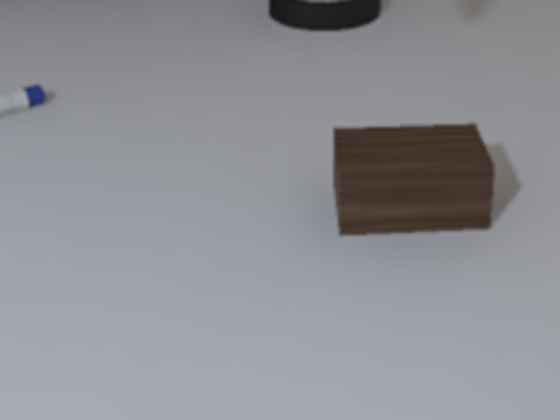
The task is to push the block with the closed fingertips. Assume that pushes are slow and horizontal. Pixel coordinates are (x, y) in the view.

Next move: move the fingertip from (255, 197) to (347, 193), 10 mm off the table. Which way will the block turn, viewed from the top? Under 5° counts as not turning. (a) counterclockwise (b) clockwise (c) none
c

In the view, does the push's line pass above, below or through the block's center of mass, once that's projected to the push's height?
Through it

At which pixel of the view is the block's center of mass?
(410, 177)

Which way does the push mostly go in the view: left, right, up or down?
right
